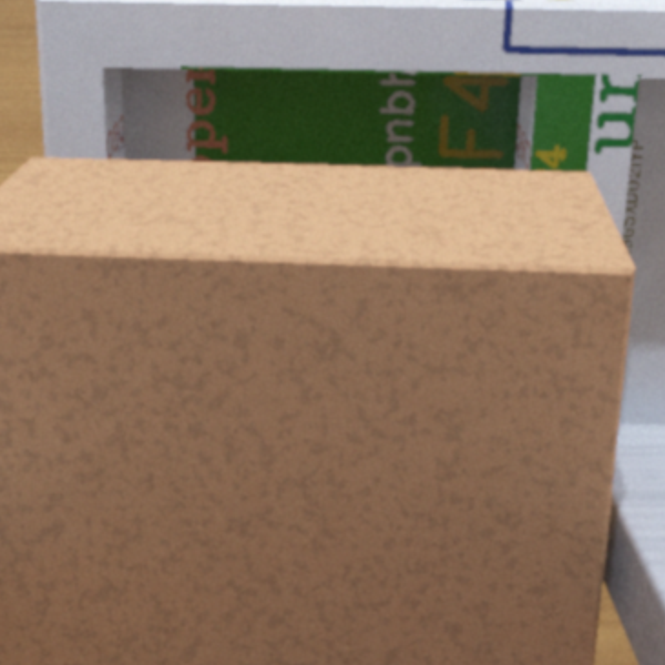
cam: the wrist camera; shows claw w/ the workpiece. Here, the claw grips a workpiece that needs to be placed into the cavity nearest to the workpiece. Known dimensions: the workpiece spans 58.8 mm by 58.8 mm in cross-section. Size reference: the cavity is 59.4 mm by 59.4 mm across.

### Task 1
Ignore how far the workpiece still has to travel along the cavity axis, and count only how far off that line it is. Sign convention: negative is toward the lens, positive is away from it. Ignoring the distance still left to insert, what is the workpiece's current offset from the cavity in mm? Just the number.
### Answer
1.3
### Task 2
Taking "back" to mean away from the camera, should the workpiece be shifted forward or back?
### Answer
forward
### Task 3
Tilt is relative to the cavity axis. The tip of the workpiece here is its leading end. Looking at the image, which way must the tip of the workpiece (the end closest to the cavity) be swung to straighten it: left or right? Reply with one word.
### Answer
left
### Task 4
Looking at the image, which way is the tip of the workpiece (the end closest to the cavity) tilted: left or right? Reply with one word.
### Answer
right
